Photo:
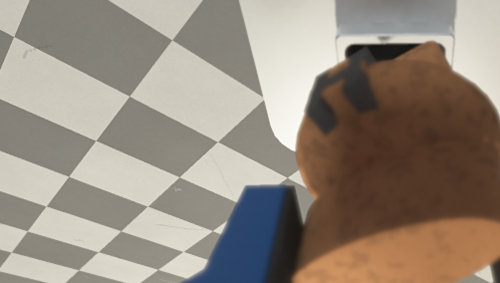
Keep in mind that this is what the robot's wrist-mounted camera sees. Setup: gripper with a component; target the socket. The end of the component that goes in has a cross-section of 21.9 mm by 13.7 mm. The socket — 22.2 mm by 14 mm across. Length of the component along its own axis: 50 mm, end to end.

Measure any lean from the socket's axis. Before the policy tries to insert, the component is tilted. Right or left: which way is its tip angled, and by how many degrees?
Right, 5 degrees
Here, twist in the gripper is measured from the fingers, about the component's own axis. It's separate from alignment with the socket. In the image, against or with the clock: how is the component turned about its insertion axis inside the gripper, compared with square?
against the clock
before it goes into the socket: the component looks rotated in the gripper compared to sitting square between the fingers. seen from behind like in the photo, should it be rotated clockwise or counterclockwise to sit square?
clockwise
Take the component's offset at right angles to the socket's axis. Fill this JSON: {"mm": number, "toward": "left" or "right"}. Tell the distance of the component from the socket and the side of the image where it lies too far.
{"mm": 2, "toward": "right"}
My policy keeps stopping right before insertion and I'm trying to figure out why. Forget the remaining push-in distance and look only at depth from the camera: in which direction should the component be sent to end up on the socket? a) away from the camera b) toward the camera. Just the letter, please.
a
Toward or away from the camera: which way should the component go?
Away from the camera
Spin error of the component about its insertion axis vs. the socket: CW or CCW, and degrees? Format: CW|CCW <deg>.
CCW 31
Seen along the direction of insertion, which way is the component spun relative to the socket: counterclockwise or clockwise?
It's spun counterclockwise.
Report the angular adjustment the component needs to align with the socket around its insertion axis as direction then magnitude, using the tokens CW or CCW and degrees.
CW 31
